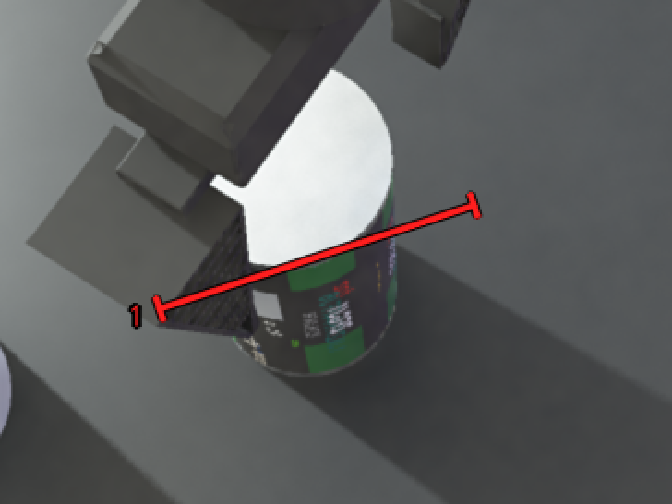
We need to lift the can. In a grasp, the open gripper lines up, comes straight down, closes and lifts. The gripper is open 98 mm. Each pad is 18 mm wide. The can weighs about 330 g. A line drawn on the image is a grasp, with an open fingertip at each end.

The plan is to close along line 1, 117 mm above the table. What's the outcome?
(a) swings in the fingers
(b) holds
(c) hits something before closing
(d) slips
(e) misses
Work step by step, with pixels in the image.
Open fingertips: (159, 308) and (473, 205)
Way in: clear.
The fingers overlap it by 5 mm from their tips.
They meet a corner or a slope.
That's too steep for friction to hold.
Answer: d
